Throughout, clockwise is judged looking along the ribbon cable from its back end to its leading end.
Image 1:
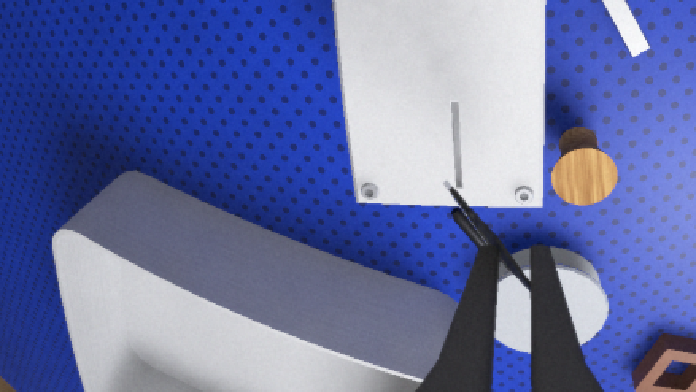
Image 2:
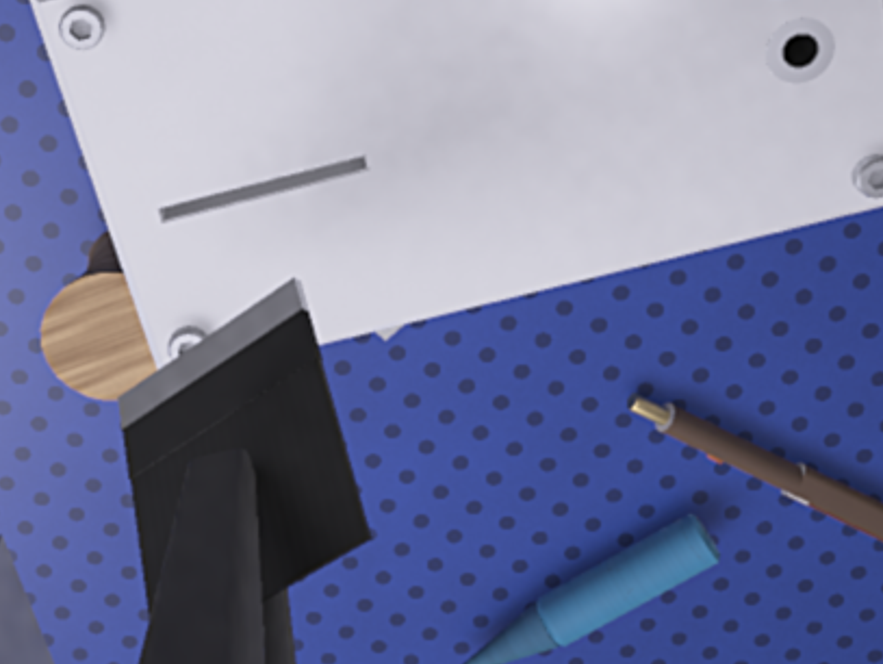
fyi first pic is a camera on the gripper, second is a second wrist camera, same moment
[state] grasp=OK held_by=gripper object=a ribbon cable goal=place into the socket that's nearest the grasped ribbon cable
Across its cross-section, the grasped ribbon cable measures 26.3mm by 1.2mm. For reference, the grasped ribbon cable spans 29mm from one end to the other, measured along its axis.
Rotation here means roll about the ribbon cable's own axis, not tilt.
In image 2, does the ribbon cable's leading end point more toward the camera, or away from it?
Away
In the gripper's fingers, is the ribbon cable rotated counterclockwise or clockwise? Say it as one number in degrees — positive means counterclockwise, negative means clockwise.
+28
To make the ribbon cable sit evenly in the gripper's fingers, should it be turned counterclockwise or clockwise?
Clockwise
